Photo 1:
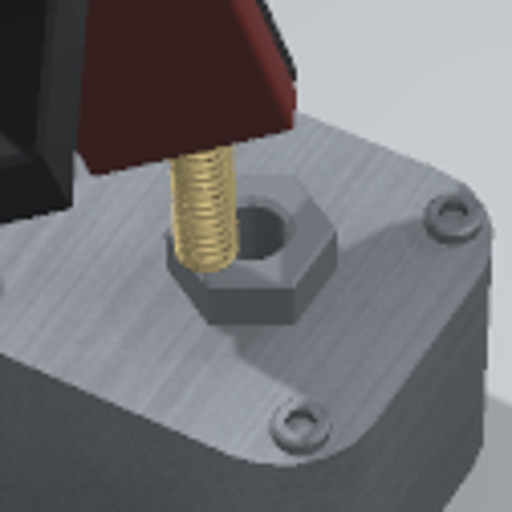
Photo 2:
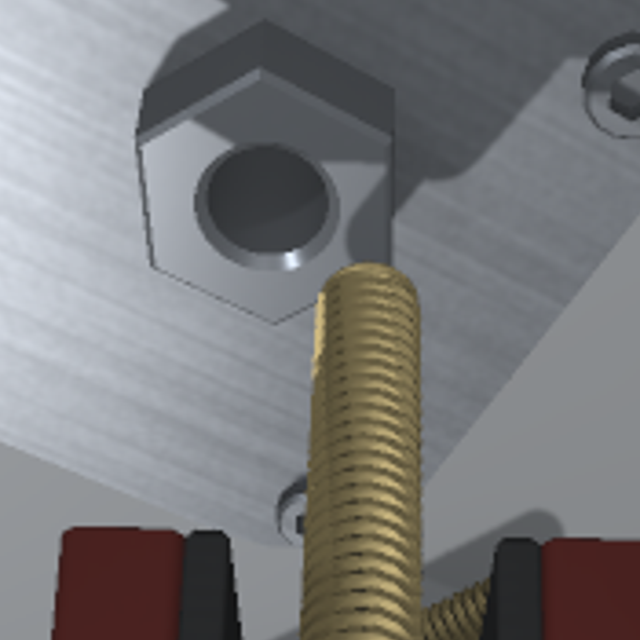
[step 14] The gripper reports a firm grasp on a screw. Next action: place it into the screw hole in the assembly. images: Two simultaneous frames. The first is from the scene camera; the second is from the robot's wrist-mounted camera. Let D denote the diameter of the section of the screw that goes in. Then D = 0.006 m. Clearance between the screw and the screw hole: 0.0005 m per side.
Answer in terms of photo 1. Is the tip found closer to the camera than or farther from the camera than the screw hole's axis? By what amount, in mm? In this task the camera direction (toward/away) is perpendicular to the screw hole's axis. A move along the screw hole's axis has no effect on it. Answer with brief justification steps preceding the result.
Photo 1: tip at (206, 251), screw hole at (250, 228)
Photo 2: tip at (368, 303), screw hole at (267, 208)
Let g be the gap along the axis, d the offset away from photo 1's camera, and s the offset to the right in photo 1
s ≈ -4.3 mm
In photo 1 it looks -1.9 mm out along the axis: 0.68 g + 0.73 d + 0.01 s = -1.9
In photo 2 it looks 6.2 mm across the axis (right is positive): -0.98 d - 0.17 s = 6.2
Solving: g = 3.3 mm, d = -5.6 mm
So: closer, 5.6 mm
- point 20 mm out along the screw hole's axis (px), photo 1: (245, 71)
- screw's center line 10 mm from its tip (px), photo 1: (202, 174)
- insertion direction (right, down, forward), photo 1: [0.03, 0.48, 0.88]
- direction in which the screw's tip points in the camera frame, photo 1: [0.03, 0.48, 0.88]
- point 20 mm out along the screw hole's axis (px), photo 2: (245, 442)
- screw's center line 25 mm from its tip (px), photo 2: (361, 621)
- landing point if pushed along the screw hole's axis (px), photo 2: (369, 270)
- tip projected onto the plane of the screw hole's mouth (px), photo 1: (207, 274)
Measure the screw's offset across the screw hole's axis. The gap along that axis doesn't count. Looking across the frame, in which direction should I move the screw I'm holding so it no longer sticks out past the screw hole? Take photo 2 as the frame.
To the left.
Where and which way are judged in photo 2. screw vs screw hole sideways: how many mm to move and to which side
6.0 mm, left
